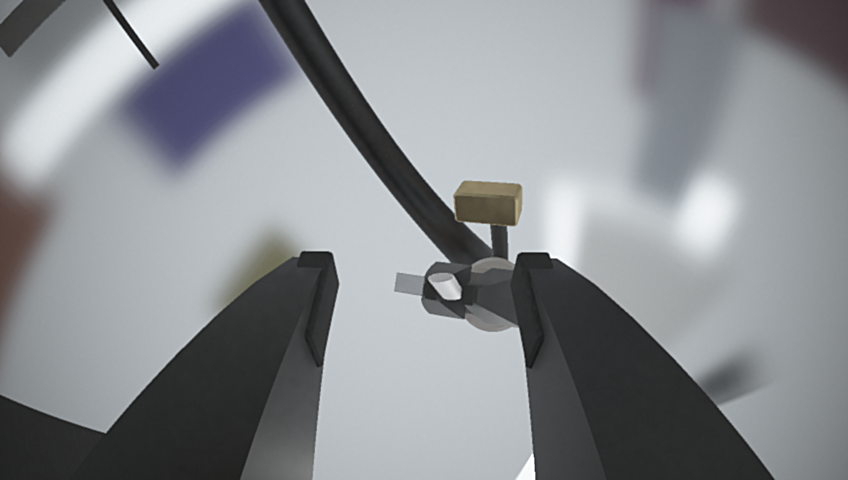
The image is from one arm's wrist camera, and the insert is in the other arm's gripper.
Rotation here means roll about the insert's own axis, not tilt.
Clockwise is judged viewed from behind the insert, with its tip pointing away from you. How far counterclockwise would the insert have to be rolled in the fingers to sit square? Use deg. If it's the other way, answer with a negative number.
13
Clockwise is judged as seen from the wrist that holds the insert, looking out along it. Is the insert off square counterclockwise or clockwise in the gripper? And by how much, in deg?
clockwise, 13°
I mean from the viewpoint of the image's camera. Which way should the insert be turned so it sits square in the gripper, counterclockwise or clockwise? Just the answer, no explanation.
clockwise
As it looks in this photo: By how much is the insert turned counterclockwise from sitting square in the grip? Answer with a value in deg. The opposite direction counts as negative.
13
